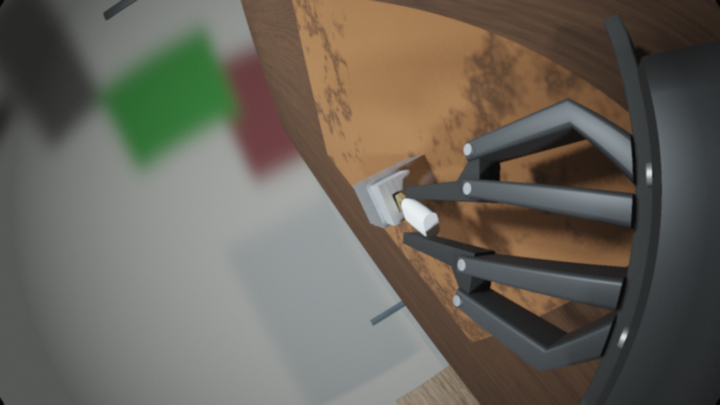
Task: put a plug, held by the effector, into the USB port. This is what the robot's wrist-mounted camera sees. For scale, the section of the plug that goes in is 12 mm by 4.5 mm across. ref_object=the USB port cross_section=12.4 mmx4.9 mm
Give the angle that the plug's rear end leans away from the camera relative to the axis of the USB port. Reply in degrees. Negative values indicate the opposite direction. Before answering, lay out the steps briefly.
Leading end at [400, 201]
30 mm back along its center line: [425, 221]
If it were straight, that would be at [425, 204]
The difference has a component of 4.3 px further from the camera
At about 1.57 px/mm, that's 4.3 / 1.57 = 2.7 mm
Its rear end leans asin(2.7 / 30) = 5° that way, so its leading end points nearer to the camera
Answer: 5
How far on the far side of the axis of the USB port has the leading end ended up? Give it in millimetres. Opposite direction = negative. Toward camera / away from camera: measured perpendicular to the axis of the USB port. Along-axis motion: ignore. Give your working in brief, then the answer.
Leading end at [400, 201], USB port at [398, 201]
Gap along the axis ≈ 2.1 mm
Pushed straight in, it lands at [399, 201]
Its miss has a component of 0.0 px further from the camera
Scale that way ≈ 1.4 px/mm
Offset = 0.0 / 1.4 = 0.0 mm
Answer: 0.0
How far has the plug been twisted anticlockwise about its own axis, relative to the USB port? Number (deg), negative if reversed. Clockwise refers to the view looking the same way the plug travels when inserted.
1
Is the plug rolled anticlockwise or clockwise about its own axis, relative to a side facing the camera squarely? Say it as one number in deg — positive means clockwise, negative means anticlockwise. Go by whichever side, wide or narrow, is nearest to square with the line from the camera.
29
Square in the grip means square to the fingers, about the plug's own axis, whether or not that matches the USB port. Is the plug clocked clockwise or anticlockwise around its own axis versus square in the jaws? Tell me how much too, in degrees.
31° anticlockwise
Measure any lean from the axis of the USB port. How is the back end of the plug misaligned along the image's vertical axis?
Tilted down
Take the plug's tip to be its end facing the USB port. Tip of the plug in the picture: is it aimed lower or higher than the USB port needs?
higher
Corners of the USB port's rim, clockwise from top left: [392, 194], [398, 191], [405, 208], [399, 212]
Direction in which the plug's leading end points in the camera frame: [-0.33, -0.36, 0.87]
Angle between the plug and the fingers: 19°
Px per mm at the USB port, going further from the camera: 1.4
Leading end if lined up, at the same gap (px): [400, 201]
